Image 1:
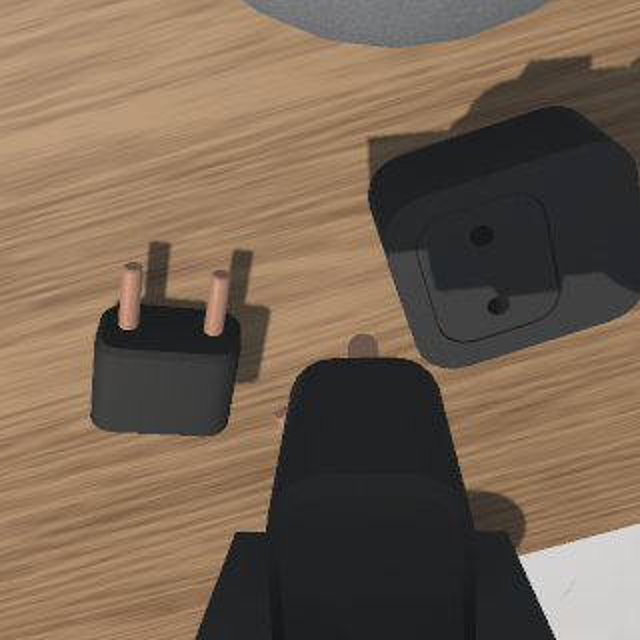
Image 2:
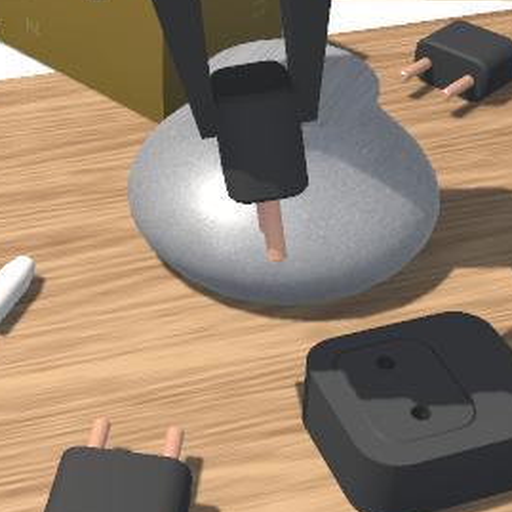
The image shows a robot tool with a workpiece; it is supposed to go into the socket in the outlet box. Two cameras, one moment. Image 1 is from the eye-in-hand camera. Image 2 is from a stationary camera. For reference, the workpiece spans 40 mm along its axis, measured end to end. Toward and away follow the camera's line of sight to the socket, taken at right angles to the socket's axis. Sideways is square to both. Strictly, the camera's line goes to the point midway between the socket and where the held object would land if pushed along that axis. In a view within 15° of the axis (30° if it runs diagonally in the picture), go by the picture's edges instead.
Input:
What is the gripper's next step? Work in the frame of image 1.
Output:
Tilt the workpiece's back end 2 degrees right and 18 degrees away from the camera, pivoting on its tip. Twist it 16 degrees counterclockwise, as seen from its back end. Move the workpiece 29.1 mm right and 18.8 mm away from the camera. Then guide it straight in.
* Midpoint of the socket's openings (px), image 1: (490, 271)
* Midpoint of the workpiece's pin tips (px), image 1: (365, 406)
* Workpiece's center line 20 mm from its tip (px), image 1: (368, 496)
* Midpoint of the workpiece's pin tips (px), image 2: (273, 244)
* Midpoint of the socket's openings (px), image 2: (402, 387)
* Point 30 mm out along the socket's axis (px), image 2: (416, 294)
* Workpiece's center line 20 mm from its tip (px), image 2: (262, 164)
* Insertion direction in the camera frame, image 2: [0.01, 0.81, 0.59]
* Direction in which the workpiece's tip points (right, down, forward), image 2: [0.16, 0.93, 0.34]
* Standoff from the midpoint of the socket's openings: 40.3 mm
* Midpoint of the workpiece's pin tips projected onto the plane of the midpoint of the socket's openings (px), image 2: (265, 371)
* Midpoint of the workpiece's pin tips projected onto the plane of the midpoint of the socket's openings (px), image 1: (331, 255)
